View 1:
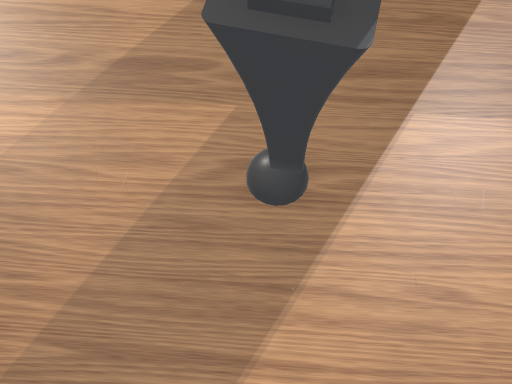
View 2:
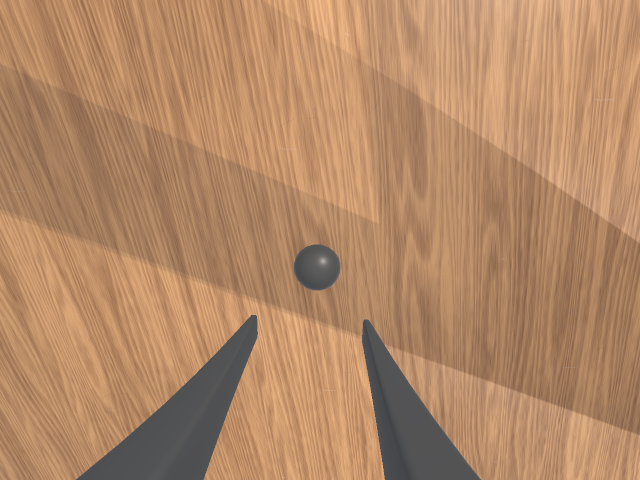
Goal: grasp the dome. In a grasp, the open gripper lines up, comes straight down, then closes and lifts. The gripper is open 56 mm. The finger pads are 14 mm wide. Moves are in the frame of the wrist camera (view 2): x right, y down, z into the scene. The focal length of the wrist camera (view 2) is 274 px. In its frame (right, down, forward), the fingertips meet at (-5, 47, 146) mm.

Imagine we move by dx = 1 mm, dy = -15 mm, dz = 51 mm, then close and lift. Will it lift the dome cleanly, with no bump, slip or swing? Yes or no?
No
